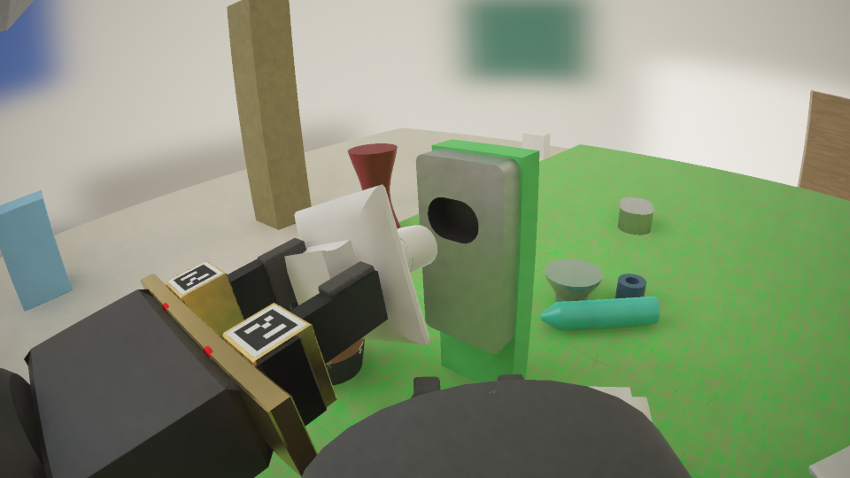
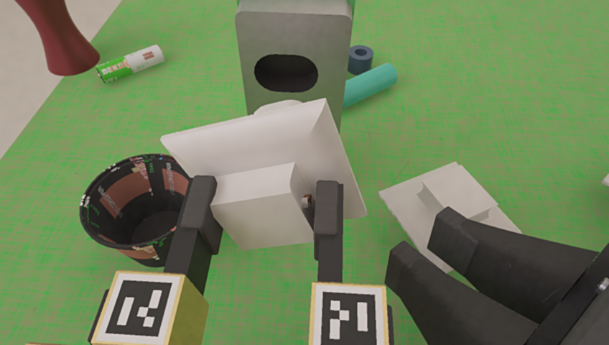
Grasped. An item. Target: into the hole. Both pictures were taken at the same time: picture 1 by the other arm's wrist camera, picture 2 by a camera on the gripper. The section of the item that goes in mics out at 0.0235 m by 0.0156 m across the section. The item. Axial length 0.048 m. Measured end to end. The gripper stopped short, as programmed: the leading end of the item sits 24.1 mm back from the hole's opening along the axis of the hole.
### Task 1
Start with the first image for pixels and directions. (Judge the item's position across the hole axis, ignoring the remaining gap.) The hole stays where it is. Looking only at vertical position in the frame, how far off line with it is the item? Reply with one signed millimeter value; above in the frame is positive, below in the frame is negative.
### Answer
-2.1 mm
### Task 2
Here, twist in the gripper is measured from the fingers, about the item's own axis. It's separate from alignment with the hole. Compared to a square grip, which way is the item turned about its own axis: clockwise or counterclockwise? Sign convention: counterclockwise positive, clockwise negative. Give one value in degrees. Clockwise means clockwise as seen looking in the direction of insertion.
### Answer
18
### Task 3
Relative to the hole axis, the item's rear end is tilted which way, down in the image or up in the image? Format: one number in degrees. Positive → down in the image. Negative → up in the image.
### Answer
-3
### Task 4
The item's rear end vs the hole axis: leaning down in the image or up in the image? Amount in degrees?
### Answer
up, 3°
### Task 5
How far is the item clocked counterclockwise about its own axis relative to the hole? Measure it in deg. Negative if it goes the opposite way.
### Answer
20
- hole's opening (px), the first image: (452, 220)
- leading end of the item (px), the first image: (415, 245)
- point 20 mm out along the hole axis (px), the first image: (421, 236)
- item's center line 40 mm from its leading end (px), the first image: (332, 280)
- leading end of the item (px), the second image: (283, 117)
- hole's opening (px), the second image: (286, 74)
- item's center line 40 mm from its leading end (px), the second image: (268, 201)
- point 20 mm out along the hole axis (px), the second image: (281, 106)
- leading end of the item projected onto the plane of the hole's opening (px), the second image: (287, 78)
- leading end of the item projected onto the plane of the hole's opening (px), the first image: (453, 225)
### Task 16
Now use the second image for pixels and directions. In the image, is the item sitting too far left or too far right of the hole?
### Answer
Right
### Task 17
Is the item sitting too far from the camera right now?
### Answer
Yes
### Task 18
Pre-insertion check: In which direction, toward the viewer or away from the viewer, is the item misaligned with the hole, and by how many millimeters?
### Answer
Away from the viewer, 1.9 mm
